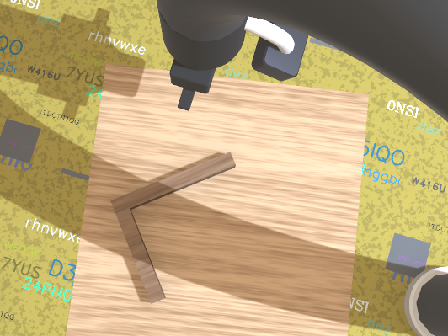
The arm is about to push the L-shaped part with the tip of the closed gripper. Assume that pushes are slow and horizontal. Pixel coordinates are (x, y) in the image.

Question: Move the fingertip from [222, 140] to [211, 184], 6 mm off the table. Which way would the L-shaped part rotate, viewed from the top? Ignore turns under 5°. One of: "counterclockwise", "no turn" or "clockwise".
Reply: clockwise
